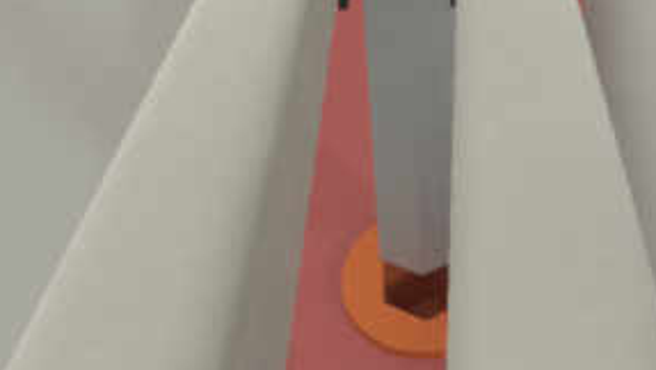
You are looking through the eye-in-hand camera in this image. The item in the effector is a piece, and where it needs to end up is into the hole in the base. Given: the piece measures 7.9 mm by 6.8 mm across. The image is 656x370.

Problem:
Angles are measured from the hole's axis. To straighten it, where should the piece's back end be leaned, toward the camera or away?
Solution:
It should be leaned toward the camera.
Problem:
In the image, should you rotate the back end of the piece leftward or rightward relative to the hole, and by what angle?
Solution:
Leftward, 1.5°
